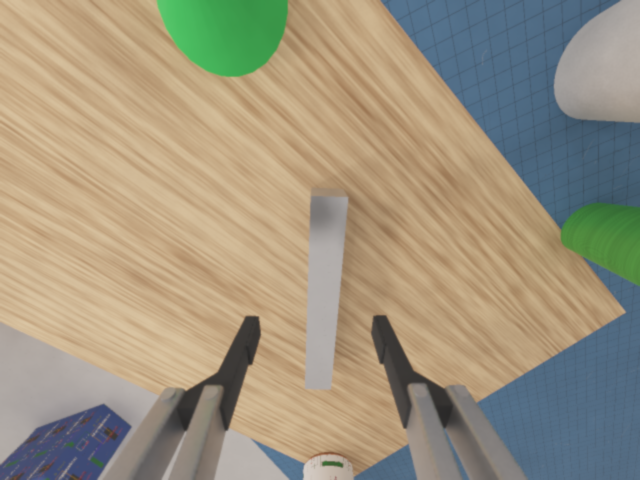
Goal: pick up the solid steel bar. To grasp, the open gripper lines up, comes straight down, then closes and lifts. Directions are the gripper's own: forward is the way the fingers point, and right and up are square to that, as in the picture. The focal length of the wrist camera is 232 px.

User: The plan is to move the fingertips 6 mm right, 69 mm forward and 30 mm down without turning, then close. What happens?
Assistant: It's held firmly, and lifts cleanly.

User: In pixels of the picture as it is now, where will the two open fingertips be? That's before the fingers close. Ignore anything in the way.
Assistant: [287, 295] and [357, 294]

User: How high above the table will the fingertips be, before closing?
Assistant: 11 mm
